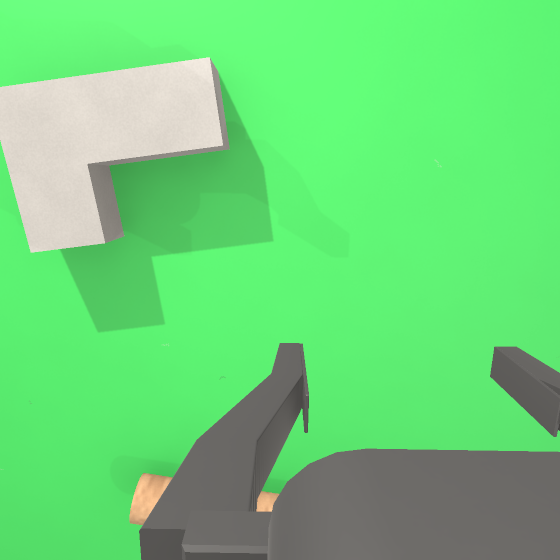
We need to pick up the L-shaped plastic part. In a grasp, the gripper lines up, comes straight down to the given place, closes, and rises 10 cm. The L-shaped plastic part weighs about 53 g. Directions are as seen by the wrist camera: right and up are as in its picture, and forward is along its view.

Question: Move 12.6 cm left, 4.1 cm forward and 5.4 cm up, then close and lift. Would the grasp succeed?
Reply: Yes

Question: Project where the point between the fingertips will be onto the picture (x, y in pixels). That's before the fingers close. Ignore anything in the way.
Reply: [49, 203]

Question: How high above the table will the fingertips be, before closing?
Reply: 0.7 cm
